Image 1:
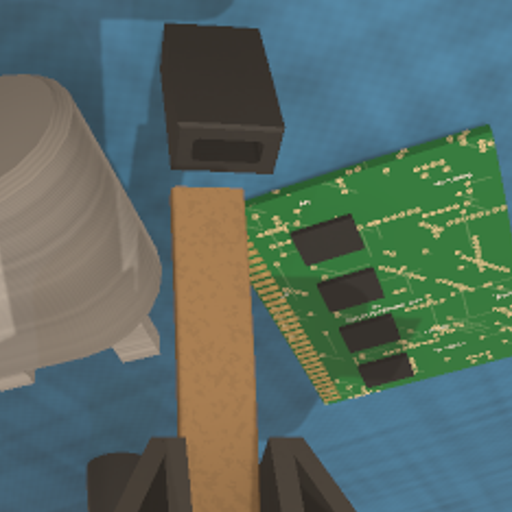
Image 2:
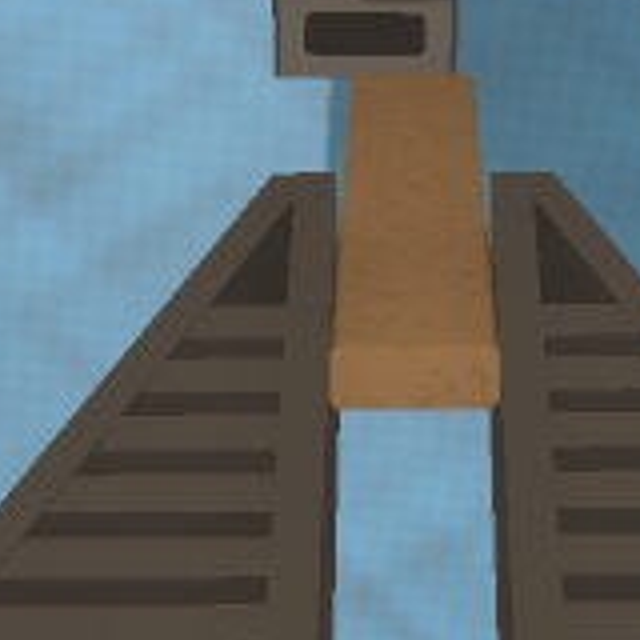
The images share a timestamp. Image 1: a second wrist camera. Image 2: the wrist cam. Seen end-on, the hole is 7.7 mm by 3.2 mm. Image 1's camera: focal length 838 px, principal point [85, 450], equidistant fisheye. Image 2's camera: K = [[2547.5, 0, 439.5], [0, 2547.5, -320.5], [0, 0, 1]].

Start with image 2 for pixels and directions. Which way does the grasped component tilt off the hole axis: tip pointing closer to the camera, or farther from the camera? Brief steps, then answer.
Tip at [412, 97]
30 mm back along its center line: [413, 269]
If it were straight, that would be at [414, 444]
The difference has a component of 153.1 px closer to the camera
At about 15.89 px/mm, that's 153.1 / 15.89 = 9.6 mm
Its tail end leans asin(9.6 / 30) = 19° that way, so its tip points farther from the camera
Final answer: farther
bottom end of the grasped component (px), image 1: [206, 193]
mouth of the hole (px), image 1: [227, 151]
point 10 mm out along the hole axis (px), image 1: [238, 216]
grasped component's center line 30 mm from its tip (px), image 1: [218, 484]
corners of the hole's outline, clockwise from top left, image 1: [193, 138], [264, 142], [259, 163], [190, 160]
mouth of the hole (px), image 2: [365, 34]
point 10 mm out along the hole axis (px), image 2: [363, 127]
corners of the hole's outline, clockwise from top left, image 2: [303, 12], [427, 13], [426, 56], [304, 55]
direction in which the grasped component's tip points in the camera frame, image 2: [-0.01, -0.12, 0.99]
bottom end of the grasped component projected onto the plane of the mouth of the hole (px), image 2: [411, 34]
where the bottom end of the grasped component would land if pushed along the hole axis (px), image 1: [200, 149]
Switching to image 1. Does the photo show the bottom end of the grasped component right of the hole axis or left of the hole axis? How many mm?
left, 2.9 mm
